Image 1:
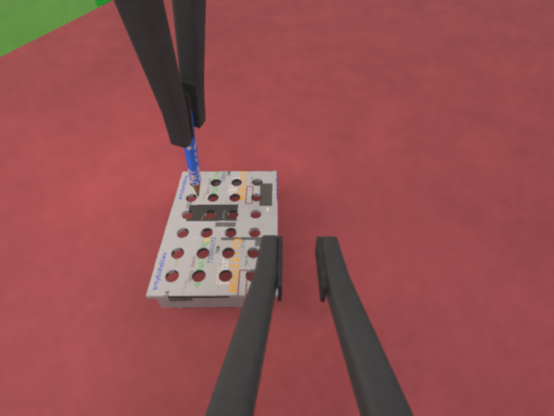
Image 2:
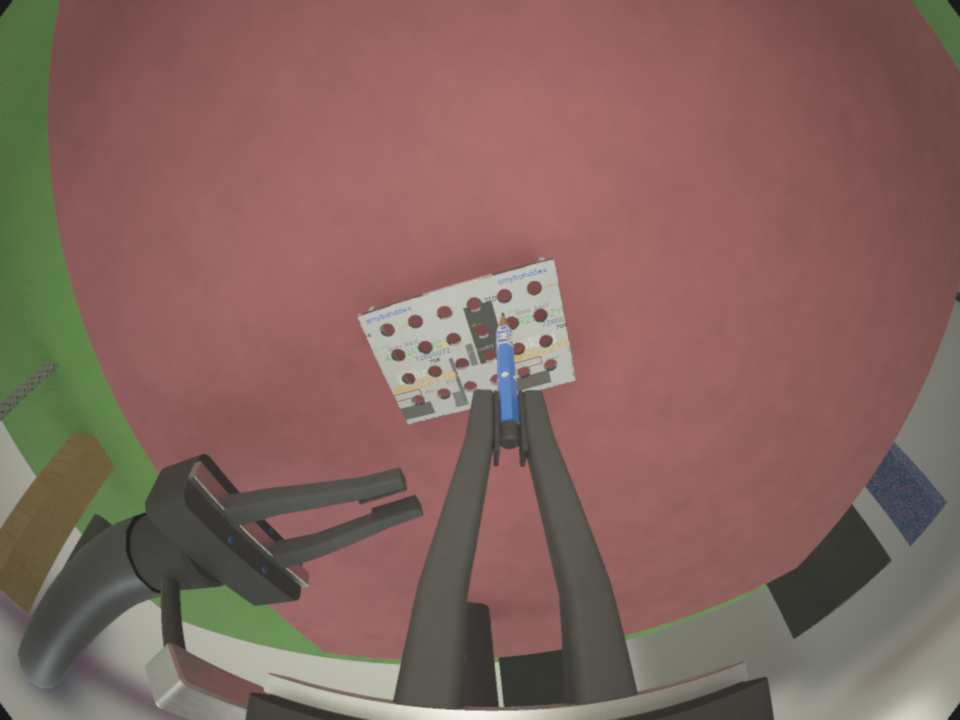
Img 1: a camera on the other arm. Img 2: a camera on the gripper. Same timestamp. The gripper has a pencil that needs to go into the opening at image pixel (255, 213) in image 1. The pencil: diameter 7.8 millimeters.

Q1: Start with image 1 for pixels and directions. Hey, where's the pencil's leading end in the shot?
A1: (198,196)

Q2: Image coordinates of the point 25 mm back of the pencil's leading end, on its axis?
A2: (194,174)

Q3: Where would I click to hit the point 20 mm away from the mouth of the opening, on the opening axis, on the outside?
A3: (253,194)

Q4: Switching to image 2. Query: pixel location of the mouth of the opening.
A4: (497,380)

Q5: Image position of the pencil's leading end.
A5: (502,312)

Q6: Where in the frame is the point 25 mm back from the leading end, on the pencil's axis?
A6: (504,340)

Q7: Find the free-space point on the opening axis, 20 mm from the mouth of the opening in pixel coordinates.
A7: (501,399)

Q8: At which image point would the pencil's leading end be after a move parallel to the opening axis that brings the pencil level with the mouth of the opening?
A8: (501,309)

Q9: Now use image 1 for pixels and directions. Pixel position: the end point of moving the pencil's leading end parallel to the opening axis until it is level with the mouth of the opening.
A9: (199,200)

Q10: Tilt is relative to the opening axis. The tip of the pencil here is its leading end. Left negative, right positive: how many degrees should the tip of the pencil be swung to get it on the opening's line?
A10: 5°

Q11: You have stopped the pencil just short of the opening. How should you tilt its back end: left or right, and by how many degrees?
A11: Left, 5°

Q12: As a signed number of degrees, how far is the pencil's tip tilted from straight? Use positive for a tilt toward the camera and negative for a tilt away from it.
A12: -9°

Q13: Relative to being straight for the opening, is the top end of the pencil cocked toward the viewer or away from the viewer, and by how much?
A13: Toward the viewer, 9°

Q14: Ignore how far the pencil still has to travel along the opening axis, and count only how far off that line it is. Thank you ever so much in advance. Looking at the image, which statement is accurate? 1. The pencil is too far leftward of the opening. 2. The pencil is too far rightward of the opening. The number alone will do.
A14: 1

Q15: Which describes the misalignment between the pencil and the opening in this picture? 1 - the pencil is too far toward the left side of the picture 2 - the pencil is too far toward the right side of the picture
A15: 1

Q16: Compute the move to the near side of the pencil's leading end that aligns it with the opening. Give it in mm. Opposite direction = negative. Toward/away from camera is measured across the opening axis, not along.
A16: +23

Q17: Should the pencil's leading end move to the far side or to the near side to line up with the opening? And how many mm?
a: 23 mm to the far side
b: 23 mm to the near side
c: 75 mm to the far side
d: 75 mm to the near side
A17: b

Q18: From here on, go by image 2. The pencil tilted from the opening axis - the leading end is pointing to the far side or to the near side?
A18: near side

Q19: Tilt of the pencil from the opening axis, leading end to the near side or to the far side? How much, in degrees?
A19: near side, 8 deg
